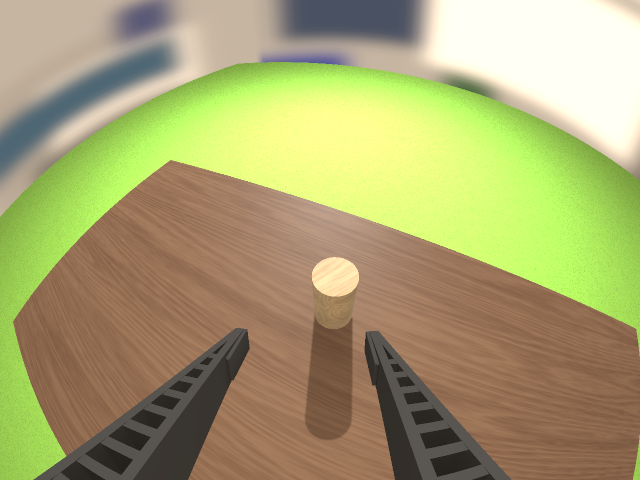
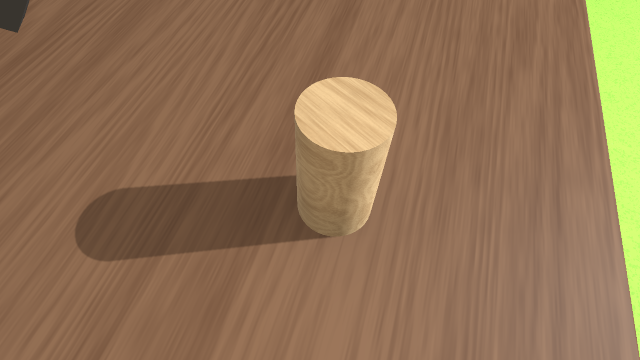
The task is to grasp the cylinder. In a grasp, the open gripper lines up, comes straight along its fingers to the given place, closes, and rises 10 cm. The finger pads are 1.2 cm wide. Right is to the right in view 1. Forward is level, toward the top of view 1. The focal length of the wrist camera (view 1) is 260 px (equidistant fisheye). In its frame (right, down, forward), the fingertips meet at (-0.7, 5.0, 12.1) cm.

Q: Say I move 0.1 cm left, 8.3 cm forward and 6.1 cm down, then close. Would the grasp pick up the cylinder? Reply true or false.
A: false
